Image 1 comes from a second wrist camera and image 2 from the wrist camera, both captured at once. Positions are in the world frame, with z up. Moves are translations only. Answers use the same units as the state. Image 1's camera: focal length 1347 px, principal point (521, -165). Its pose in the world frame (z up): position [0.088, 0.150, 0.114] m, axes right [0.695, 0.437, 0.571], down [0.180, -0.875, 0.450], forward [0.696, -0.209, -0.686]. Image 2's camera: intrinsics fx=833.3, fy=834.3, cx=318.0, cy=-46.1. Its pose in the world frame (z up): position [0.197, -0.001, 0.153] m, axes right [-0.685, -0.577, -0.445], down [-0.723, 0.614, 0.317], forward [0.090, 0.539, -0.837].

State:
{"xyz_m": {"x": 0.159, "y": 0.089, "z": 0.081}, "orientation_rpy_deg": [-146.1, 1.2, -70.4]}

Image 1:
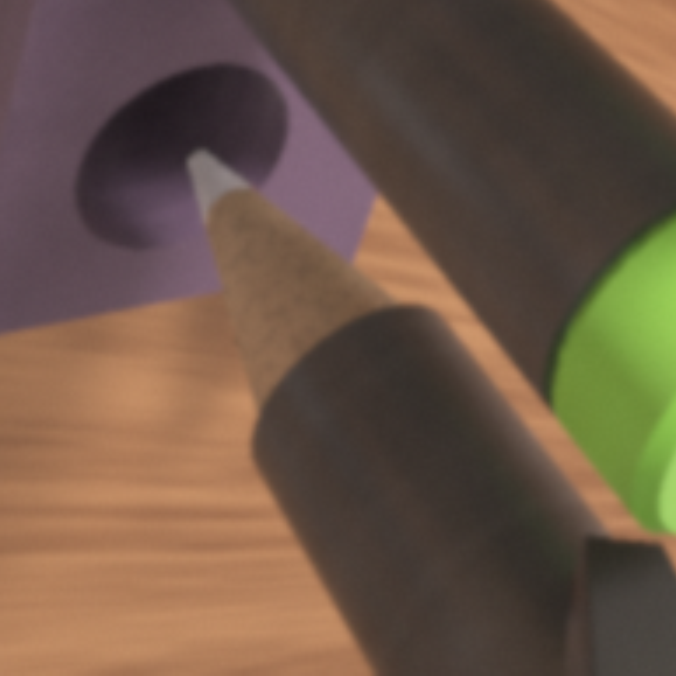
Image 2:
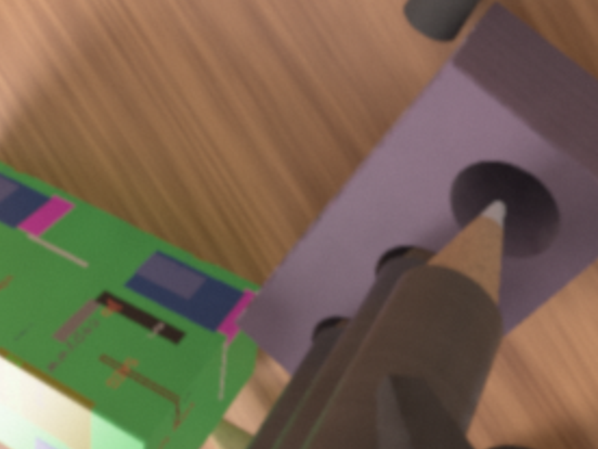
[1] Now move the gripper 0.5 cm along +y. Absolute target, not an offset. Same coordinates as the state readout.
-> {"x": 0.159, "y": 0.094, "z": 0.081}

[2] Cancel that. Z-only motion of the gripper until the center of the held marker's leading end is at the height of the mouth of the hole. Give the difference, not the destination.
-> {"x": 0.000, "y": 0.000, "z": 0.000}
